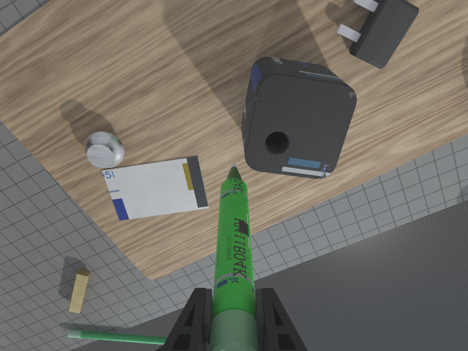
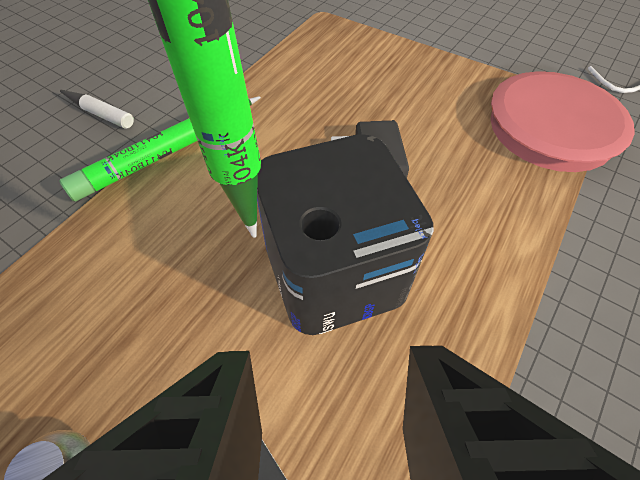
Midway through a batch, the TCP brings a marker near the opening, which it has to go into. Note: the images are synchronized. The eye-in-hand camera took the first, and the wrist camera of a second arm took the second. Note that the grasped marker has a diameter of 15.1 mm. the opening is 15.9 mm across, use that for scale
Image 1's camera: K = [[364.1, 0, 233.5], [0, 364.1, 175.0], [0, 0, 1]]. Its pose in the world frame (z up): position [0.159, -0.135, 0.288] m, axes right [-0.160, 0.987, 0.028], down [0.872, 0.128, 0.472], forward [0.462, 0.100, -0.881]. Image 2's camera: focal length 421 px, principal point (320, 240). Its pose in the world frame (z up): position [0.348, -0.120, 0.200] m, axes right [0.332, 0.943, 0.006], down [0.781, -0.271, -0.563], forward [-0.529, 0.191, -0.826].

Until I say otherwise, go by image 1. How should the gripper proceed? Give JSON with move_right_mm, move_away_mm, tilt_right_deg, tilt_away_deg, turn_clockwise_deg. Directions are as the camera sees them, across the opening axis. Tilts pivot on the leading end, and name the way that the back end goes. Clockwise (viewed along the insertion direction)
{"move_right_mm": 30.7, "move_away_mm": 0.0, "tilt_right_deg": 1, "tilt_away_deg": 2, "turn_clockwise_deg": 0}
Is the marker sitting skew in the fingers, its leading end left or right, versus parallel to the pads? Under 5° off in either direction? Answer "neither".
neither
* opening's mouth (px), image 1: (277, 142)
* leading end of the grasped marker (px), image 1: (234, 164)
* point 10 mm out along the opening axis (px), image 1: (279, 148)
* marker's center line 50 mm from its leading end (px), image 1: (234, 204)
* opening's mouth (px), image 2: (320, 223)
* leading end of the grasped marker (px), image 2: (254, 235)
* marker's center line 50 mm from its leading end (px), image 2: (222, 121)
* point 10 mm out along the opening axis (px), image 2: (320, 208)
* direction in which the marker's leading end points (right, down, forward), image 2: [0.03, 0.57, 0.82]
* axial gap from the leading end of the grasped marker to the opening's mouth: 19.2 mm
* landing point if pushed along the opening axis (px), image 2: (260, 264)
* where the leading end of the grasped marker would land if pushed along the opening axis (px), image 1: (233, 151)
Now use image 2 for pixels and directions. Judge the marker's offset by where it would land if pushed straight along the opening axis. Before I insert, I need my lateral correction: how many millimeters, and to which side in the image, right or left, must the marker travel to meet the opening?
25.5 mm, right
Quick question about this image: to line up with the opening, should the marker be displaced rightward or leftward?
It should be displaced rightward.
